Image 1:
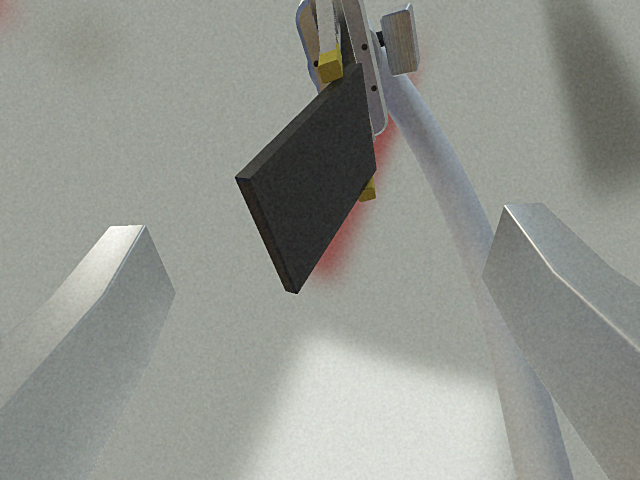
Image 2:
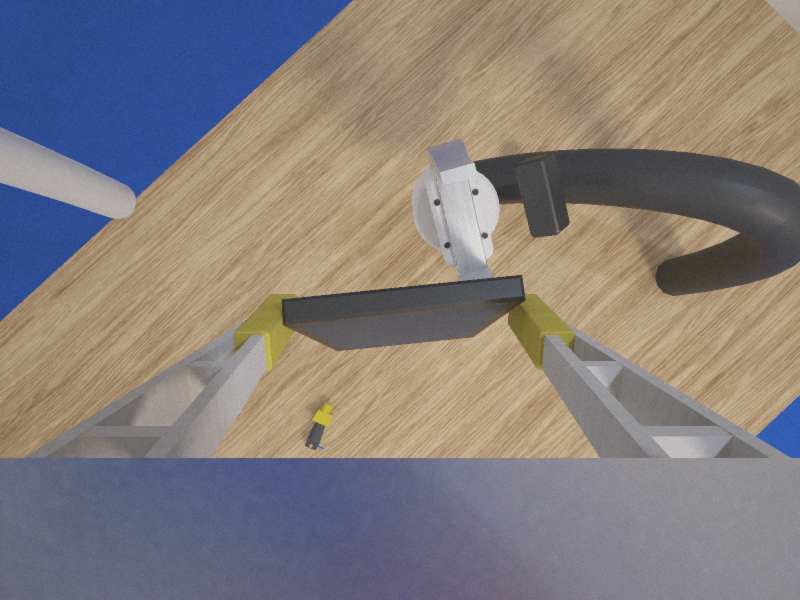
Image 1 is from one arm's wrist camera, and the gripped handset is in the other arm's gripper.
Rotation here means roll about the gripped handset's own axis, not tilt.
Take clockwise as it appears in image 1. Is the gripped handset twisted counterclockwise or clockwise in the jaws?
Clockwise
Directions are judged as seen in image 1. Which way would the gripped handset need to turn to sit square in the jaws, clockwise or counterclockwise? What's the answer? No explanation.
Counterclockwise
